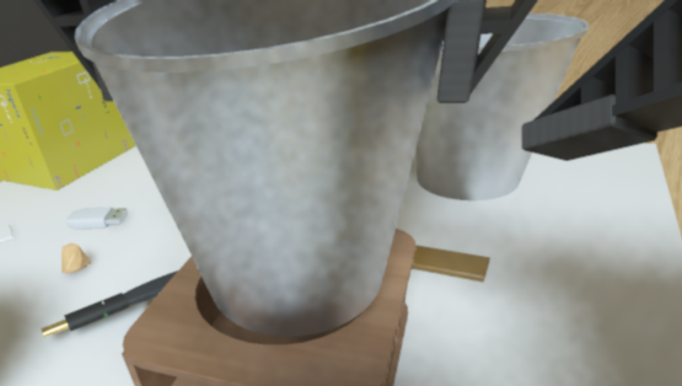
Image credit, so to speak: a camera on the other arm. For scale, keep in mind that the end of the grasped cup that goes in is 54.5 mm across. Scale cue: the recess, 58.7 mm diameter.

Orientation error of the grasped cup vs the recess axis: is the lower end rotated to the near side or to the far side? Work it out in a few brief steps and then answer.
If it were straight, the grasped cup would be seen about 55° from end-on
It's seen about 49° from end-on
Its top leans 55 - 49 = 6° to the near side, so its lower end points to the far side
Answer: far side

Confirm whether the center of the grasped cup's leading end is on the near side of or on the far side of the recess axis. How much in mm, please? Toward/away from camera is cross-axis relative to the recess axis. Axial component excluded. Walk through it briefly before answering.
Lower end at [294, 271], recess at [282, 282]
Gap along the axis ≈ 5.8 mm
Pushed straight in, it lands at [295, 286]
Its miss has a component of 4.6 px to the near side
Scale that way ≈ 1.82 px/mm
Offset = 4.6 / 1.82 = 2.5 mm
Answer: 2.5 mm to the near side

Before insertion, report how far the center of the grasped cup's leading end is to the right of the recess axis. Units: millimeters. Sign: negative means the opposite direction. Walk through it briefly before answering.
Lower end at [294, 271], recess at [282, 282]
Gap along the axis ≈ 5.8 mm
Pushed straight in, it lands at [295, 286]
Its miss has a component of 12.6 px right
Scale that way ≈ 3.05 px/mm
Offset = 12.6 / 3.05 = 4.1 mm
Answer: +4.1
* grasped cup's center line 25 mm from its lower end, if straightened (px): [288, 200]
